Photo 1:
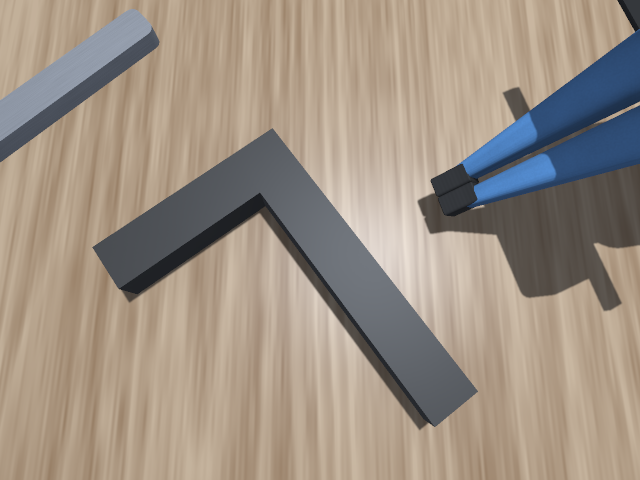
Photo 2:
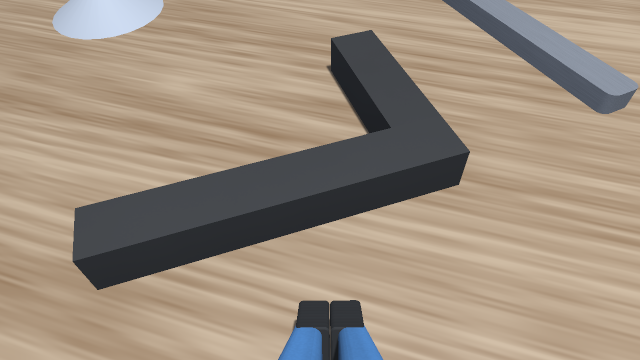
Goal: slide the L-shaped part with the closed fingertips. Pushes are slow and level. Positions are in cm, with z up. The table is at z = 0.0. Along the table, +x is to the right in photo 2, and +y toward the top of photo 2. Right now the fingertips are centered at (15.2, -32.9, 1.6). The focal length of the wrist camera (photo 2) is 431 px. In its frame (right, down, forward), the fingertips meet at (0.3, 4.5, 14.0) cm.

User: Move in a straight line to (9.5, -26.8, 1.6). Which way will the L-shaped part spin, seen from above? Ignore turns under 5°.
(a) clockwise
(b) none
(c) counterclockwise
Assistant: a
